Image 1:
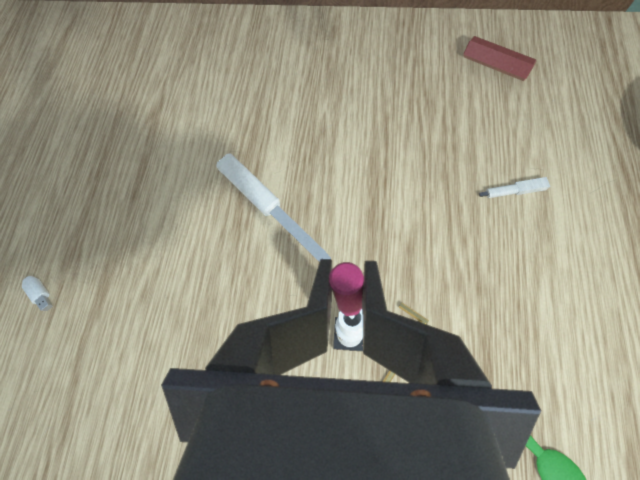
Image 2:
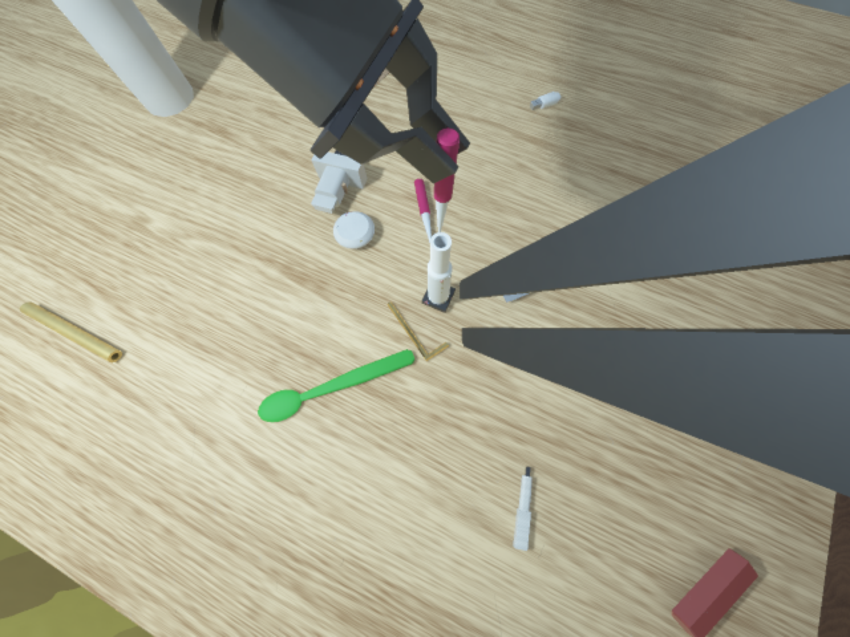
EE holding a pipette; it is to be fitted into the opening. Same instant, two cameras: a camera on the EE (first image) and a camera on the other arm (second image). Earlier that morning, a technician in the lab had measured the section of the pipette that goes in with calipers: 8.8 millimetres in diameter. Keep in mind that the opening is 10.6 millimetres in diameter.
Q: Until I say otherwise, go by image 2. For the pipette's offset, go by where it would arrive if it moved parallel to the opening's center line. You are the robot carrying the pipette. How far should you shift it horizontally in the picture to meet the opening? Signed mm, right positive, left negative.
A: +1.2 mm

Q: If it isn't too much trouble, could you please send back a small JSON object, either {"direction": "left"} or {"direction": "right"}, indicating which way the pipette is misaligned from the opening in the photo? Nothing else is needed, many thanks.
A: {"direction": "left"}

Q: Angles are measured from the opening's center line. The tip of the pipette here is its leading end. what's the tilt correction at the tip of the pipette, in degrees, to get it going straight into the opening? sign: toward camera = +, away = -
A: -2°

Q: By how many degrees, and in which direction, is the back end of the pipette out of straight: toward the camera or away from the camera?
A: 2°, away from the camera

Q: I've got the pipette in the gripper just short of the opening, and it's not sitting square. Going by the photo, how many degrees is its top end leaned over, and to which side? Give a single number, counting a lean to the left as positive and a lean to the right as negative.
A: -2°

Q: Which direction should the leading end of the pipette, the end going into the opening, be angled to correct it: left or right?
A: right
